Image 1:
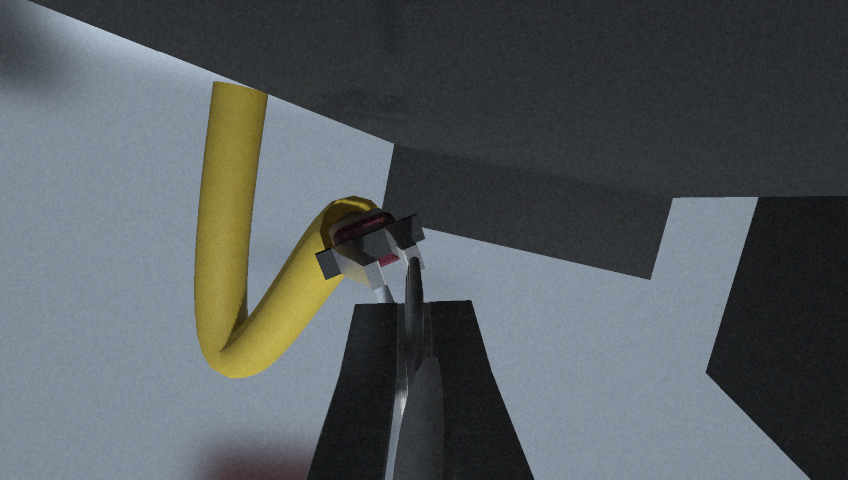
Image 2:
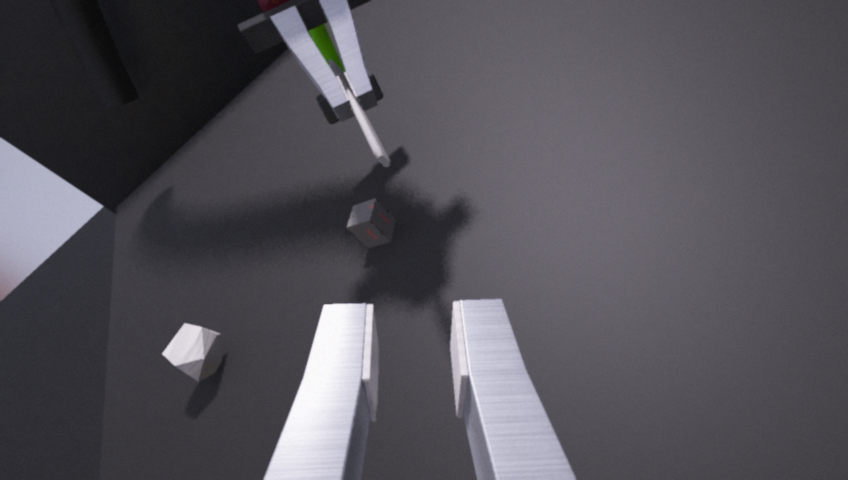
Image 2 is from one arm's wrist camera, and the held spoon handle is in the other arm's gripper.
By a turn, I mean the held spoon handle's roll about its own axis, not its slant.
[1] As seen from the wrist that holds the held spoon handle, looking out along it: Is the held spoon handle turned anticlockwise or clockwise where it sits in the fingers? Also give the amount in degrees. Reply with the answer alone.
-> Clockwise, 13 deg
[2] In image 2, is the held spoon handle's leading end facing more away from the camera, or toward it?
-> Toward
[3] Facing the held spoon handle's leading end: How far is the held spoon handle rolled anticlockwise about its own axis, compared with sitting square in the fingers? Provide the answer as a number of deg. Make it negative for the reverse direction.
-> 13
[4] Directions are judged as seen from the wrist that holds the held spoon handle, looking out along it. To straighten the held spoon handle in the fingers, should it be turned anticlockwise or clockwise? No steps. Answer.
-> Anticlockwise
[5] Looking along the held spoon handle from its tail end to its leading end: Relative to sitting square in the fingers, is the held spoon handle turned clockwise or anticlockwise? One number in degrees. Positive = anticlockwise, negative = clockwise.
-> -13
